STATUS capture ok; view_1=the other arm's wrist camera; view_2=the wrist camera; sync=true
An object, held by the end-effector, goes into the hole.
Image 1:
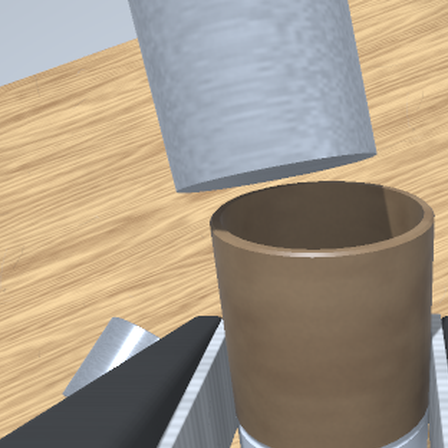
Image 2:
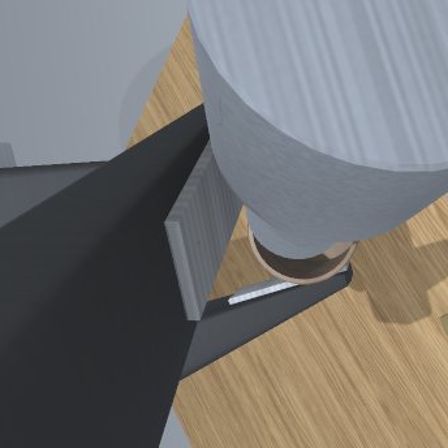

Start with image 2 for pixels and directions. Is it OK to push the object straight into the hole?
No. Swing the object's tail end 13 degrees to the left and 15 degrees toward the bottom of the picture, pivoting on its tip. Shift the object 6.2 mm toward the bottom of the picture. Then guide it straight in.
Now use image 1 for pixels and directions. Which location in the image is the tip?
[278, 173]
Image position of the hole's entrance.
[323, 212]
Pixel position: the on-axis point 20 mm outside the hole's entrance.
[315, 57]
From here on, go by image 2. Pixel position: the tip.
[298, 206]
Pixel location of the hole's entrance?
[303, 227]
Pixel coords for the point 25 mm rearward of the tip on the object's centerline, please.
[307, 185]
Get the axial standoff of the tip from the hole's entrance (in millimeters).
5.0 mm
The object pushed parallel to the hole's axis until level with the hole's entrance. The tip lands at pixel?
[301, 205]
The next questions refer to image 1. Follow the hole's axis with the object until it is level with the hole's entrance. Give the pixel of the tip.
[281, 208]
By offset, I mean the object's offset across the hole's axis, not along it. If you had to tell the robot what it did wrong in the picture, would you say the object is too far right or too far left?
I'd say it's too far left.
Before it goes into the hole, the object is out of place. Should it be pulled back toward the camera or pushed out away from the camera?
Pulled back
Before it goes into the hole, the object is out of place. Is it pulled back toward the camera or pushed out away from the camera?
Pushed out
